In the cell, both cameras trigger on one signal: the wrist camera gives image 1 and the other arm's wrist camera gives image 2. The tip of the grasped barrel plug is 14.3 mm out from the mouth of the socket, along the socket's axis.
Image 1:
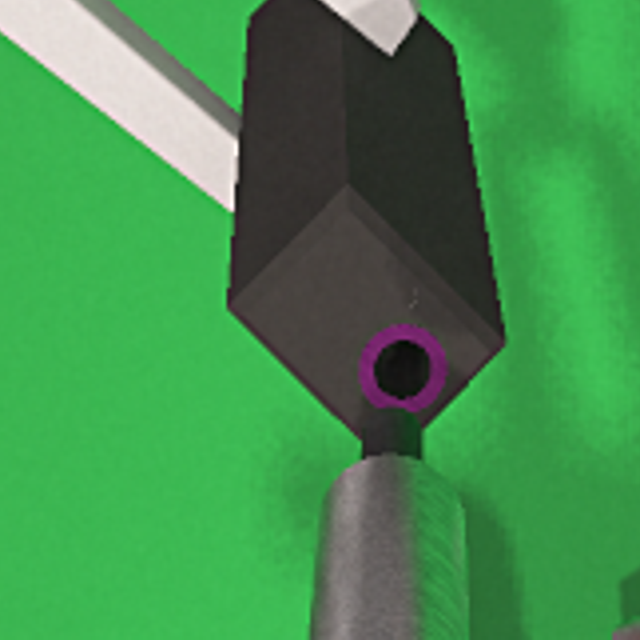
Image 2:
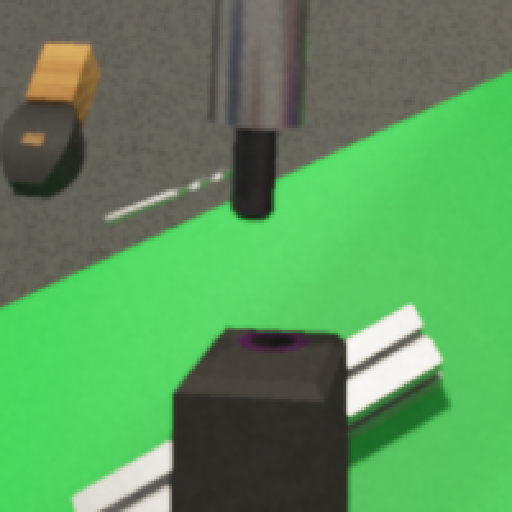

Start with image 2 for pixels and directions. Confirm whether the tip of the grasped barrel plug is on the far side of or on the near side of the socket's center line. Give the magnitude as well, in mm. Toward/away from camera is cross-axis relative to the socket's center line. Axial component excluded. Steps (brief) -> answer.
Image 2: tip at (252, 217), socket at (273, 341)
Image 1: tip at (392, 430), socket at (402, 369)
Let g be the gap along the axis, d the offset away from image 2's camera, and s the offset to the right in image 2
s ≈ -2.7 mm
In image 2 it looks 12.8 mm out along the axis: 0.97 g + 0.25 d = 12.8
In image 1 it looks -1.4 mm across the axis (right is positive): 0.77 d - 0.64 s = -1.4
Solving: g = 14.2 mm, d = -4.1 mm
=> 4.1 mm to the near side
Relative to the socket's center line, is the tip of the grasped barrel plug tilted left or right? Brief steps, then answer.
Tip at (252, 217)
20 mm back along its center line: (260, 45)
If it were straight, that would be at (254, 45)
The difference has a component of 5.9 px right
At about 7.84 px/mm, that's 5.9 / 7.84 = 0.8 mm
Its rear end leans asin(0.8 / 20) = 2° that way, so its tip points left
=> left
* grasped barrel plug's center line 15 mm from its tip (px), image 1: (390, 570)
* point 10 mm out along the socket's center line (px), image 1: (409, 446)
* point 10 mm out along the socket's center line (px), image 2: (273, 249)
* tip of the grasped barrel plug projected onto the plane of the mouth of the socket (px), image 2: (250, 351)
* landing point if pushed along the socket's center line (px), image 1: (385, 322)
